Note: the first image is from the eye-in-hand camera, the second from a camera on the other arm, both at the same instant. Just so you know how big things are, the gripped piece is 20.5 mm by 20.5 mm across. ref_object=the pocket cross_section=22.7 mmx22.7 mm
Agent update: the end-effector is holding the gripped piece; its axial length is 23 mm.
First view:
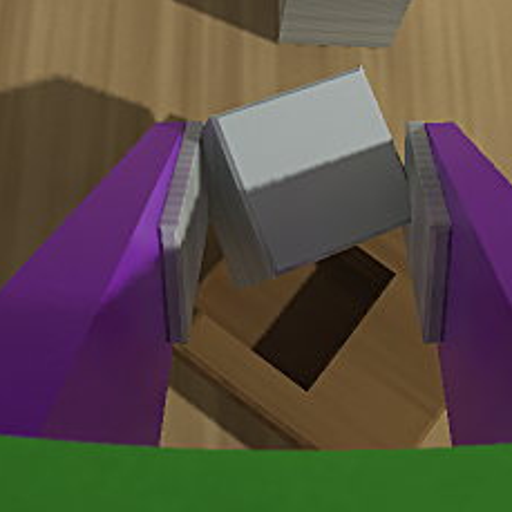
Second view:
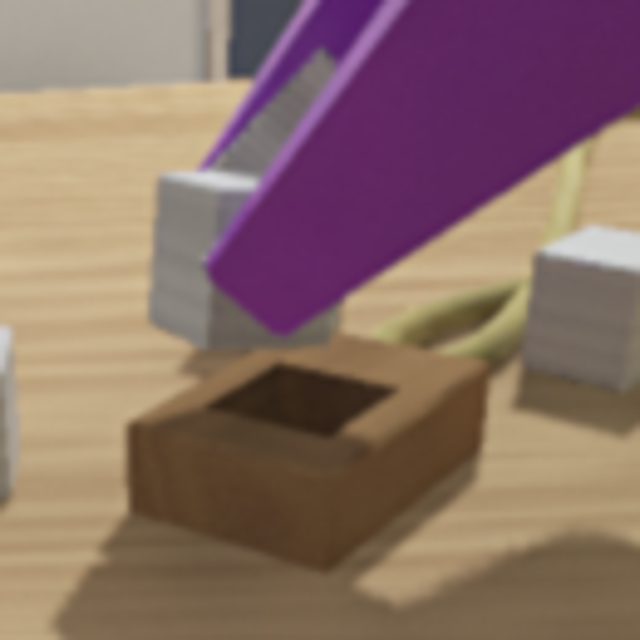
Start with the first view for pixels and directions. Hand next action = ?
Tilt the gripped piece's tail end 9° to the left and 5° toward the top of the picture, pivoting on its leading end. Roll it 29° anticlockwise, as seen from its tail end. Shift the gripped piece 3.4 mm to the right and 10.7 mm toward the bottom of the picture. Then push it straight in.
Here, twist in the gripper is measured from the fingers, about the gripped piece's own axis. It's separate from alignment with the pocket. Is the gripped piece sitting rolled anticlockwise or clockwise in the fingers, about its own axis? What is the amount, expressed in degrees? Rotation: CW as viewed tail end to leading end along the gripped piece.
anticlockwise, 23°
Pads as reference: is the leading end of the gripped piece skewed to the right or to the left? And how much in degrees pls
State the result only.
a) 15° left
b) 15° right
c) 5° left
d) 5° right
a
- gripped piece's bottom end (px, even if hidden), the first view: (276, 198)
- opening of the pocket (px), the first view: (292, 287)
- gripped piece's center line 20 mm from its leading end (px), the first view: (314, 172)
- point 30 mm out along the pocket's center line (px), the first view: (315, 244)
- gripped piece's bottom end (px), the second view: (235, 336)
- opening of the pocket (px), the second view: (302, 397)
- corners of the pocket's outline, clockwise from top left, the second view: (201, 406), (278, 361), (402, 388), (328, 438)
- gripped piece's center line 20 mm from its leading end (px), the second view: (248, 200)
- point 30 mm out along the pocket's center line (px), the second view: (308, 207)
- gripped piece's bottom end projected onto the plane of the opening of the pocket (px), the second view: (235, 408)
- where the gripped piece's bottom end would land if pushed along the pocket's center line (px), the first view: (270, 218)
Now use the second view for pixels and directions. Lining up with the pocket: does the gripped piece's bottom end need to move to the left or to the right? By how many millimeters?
right, 10.4 mm
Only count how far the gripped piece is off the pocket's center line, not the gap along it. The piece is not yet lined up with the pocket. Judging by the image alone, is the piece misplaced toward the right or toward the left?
Toward the left
